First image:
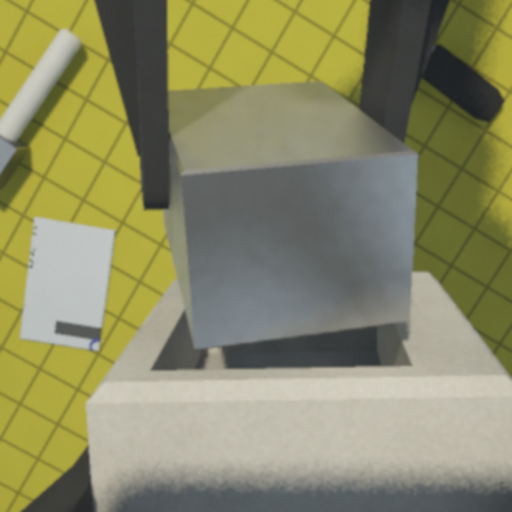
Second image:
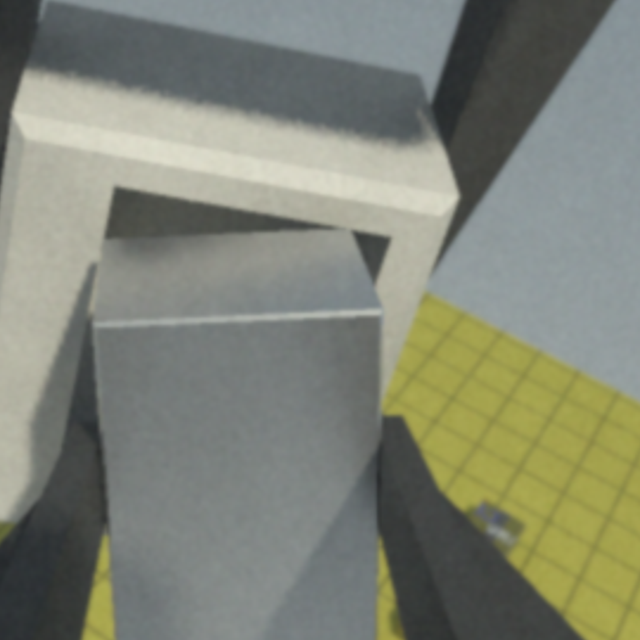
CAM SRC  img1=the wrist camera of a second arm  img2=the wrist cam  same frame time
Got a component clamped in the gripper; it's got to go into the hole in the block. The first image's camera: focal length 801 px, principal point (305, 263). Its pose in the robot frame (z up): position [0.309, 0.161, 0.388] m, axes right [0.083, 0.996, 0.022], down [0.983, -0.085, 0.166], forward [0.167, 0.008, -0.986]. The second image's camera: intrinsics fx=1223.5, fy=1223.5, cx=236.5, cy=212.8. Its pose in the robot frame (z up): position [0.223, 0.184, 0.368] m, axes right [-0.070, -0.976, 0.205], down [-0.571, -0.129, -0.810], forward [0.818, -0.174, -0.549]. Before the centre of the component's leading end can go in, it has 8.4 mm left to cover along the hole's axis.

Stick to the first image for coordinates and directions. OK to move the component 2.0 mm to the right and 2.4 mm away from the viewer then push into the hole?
No. Tilt the component's back end 13.0° away from the viewer, pivoting on its leading end. Roll it 13.6° clockwise, as seen from its back end. Then make that move, and push it straight in.
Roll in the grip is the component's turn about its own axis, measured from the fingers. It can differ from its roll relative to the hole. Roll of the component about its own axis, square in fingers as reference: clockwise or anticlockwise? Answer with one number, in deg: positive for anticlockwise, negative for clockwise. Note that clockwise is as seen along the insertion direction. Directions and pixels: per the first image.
0.3
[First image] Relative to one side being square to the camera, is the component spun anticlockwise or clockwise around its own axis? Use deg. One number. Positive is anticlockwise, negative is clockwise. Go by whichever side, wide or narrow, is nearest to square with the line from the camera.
11.1
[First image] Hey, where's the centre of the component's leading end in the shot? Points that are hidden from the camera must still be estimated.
(270, 268)
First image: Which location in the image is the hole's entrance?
(285, 317)
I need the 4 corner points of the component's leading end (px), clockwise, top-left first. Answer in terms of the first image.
(164, 226), (322, 210), (409, 323), (195, 352)
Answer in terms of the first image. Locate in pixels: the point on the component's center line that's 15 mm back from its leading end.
(267, 172)
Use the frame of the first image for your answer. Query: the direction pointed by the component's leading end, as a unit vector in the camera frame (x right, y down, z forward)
[0.01, 0.91, 0.41]
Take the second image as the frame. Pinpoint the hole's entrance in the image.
(211, 370)
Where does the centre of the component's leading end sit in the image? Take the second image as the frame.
(231, 402)
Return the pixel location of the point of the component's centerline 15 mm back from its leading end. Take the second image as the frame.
(239, 469)
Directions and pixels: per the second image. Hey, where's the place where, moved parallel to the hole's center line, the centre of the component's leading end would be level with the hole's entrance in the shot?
(231, 357)
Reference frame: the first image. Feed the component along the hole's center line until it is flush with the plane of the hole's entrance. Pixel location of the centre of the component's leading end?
(271, 322)
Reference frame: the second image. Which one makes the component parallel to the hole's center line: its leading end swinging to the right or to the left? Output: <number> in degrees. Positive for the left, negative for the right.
-2.6
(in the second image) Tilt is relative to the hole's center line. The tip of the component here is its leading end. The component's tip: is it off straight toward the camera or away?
Away, by 12.7°.
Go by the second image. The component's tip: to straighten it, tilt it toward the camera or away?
Toward, by 12.7°.
